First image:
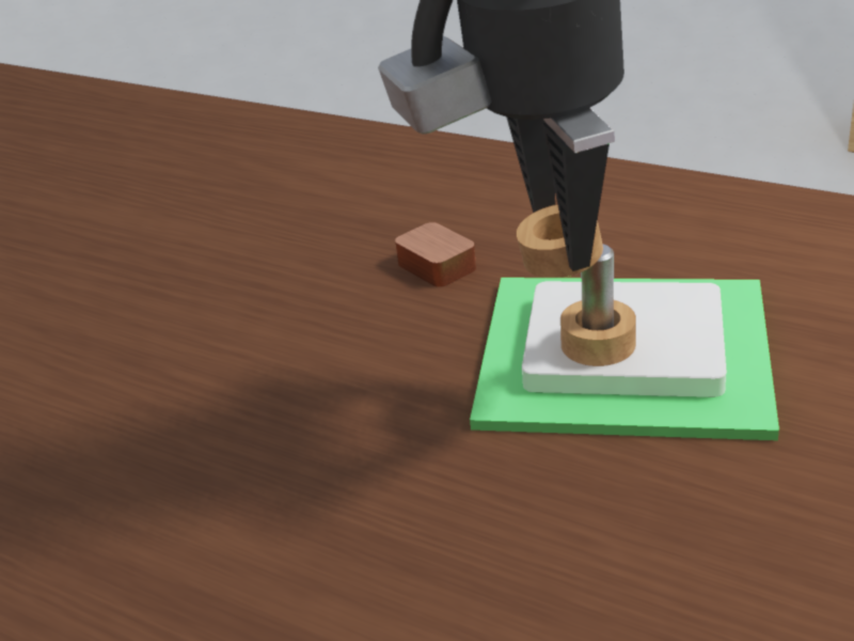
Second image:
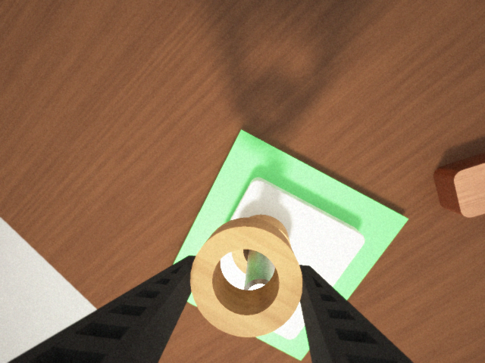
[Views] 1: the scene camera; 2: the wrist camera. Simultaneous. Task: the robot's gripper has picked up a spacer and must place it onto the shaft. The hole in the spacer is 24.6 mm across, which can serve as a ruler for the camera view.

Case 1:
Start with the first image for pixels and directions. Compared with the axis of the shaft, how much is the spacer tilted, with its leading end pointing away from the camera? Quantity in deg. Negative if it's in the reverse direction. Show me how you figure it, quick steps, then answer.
Leading end at (563, 255)
10 mm back along its center line: (559, 238)
If it were straight, that would be at (562, 237)
The difference has a component of 0.5 px towards the camera
At about 0.98 px/mm, that's 0.5 / 0.98 = 0.5 mm
Its rear end leans asin(0.5 / 10) = 3° that way, so its leading end points away from the camera
So: 3

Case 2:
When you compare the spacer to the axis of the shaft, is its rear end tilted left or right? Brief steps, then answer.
Leading end at (563, 255)
10 mm back along its center line: (559, 238)
If it were straight, that would be at (562, 237)
The difference has a component of 3.2 px left
At about 1.99 px/mm, that's 3.2 / 1.99 = 1.6 mm
Its rear end leans asin(1.6 / 10) = 9° that way, so its leading end points right
So: Left

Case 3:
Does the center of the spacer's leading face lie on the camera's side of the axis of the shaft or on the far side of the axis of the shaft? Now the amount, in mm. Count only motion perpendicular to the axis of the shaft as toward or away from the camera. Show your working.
The first image: leading end at (563, 255), shaft at (596, 250)
The second image: leading end at (247, 262), shaft at (260, 296)
Let g be the gap along the axis, d the offset away from the first image's camera, and s the offset to the right in the first image
s ≈ -17.3 mm
In the first image it looks -2.1 mm out along the axis: 0.86 g + 0.5 d + 0.01 s = -2.1
In the second image it looks -6.0 mm across the axis (right is positive): 0.91 d - 0.41 s = -6.0
Solving: g = 6.1 mm, d = -14.4 mm
So: Camera's side, 14.4 mm

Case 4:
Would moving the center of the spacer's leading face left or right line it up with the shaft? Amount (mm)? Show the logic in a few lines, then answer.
Leading end at (563, 255), shaft at (596, 250)
Gap along the axis ≈ 6.1 mm
Pushed straight on, it lands at (563, 265)
Its miss has a component of 33.8 px left
Scale that way ≈ 1.95 px/mm
Offset = 33.8 / 1.95 = 17.3 mm
So: Right, 17.3 mm

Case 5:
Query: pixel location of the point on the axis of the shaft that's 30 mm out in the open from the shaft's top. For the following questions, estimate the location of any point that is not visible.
(596, 198)

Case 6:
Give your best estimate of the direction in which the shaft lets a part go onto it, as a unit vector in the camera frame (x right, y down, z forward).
[0.09, 0.83, 0.55]

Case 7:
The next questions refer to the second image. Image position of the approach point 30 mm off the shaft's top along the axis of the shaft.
(260, 356)

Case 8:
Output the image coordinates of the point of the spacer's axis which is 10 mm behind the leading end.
(246, 273)

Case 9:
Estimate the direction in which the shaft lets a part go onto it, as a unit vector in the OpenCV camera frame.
[0.09, -0.20, 0.98]

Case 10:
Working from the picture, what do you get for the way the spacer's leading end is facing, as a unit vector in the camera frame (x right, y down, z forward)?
[0.07, -0.03, 1.00]

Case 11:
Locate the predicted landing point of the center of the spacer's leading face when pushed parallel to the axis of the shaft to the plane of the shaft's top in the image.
(248, 255)

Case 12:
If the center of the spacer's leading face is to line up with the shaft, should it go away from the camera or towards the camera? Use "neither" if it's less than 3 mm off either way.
Away

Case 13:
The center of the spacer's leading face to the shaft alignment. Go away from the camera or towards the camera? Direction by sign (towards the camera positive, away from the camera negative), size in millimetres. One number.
-21.3
